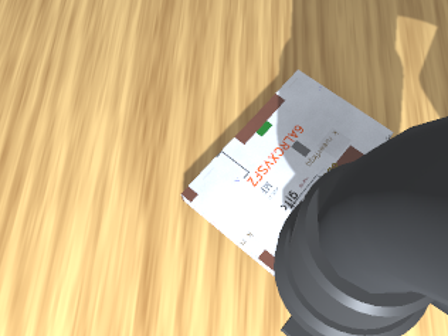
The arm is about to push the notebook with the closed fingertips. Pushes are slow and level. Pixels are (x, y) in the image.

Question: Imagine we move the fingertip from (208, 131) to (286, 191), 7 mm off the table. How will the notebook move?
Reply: It slides, and turns counterclockwise by about 20° (seen from above).
